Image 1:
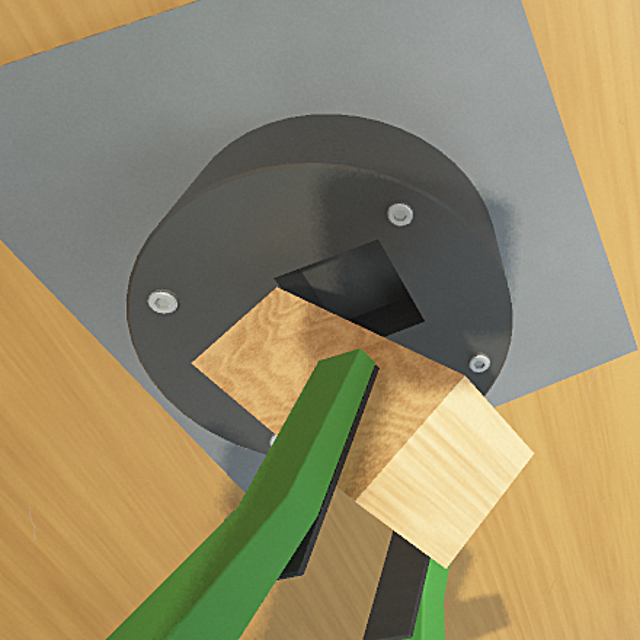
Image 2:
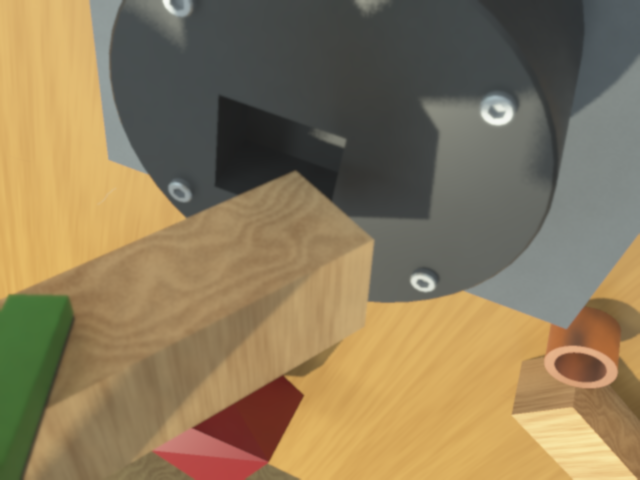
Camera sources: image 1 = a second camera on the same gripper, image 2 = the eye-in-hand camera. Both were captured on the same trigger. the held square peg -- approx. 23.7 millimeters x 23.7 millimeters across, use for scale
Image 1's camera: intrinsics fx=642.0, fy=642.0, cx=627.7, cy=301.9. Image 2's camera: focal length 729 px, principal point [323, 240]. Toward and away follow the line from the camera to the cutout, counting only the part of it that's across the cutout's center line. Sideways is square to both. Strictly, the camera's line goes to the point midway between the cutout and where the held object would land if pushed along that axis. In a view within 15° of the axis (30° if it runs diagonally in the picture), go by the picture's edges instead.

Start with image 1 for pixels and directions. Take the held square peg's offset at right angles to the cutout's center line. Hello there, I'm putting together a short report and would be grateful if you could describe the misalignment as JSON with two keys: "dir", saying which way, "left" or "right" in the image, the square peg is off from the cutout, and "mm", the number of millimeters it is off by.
{"dir": "left", "mm": 14.7}
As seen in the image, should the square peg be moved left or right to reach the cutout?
Right
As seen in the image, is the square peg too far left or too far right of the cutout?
Too far left
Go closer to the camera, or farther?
Closer.
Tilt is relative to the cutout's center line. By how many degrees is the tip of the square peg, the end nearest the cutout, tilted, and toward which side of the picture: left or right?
25.3° to the left
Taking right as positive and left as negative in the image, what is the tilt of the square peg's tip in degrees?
-25.3°
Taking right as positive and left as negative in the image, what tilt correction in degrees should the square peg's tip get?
25.3°
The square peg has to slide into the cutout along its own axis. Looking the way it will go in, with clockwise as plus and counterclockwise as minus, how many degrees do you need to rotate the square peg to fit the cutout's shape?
+10.2°
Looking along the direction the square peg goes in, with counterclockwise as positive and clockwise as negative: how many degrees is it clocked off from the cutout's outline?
10.2°
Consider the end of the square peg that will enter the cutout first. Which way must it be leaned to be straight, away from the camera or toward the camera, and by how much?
Toward the camera, 23.8°
